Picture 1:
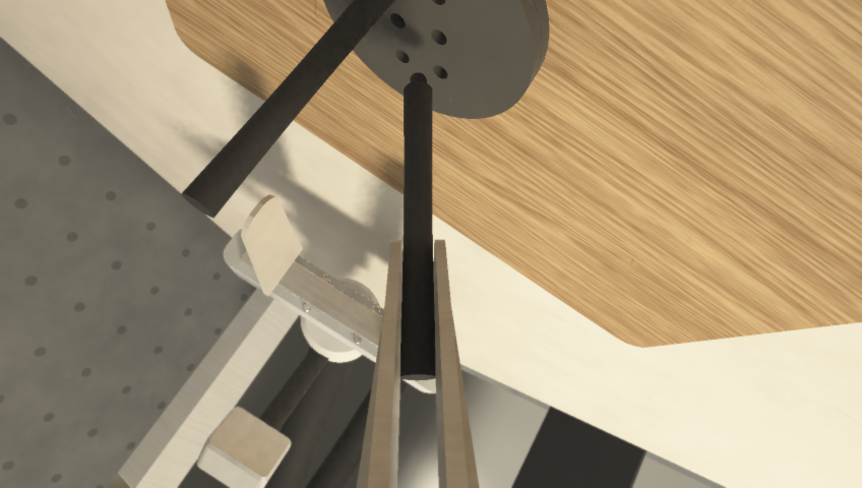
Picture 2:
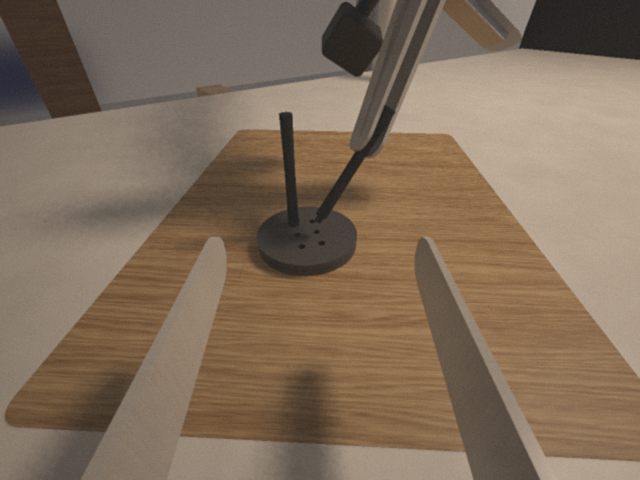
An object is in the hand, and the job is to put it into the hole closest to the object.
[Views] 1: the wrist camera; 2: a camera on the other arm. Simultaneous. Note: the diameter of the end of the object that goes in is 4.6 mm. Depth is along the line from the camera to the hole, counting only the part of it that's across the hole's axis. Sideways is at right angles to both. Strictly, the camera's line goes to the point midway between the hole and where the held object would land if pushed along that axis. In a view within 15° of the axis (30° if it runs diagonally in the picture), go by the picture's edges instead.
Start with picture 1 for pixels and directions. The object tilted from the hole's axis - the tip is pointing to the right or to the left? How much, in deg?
left, 27.8°
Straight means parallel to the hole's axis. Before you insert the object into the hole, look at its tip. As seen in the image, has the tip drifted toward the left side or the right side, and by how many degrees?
The left side, 27.8 degrees
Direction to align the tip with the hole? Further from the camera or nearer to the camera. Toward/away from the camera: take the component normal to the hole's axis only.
nearer
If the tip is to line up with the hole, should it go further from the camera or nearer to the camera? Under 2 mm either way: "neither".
nearer
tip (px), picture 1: [418, 77]
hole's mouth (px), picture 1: [438, 37]
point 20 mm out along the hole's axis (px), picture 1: [399, 88]
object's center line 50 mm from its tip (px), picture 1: [418, 249]
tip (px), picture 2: [317, 221]
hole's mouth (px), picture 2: [316, 231]
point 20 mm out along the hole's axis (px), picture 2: [315, 206]
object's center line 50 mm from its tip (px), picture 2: [360, 154]
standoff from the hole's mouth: 11.2 mm
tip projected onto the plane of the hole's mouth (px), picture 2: [317, 235]
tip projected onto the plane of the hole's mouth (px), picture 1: [439, 49]
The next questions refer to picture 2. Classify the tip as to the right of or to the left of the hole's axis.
right
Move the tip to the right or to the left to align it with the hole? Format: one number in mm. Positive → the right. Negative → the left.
-0.9
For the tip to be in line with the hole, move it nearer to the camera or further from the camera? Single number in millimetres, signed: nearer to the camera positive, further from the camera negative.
-4.2
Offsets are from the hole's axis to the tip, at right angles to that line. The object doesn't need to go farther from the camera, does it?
Yes, it does.
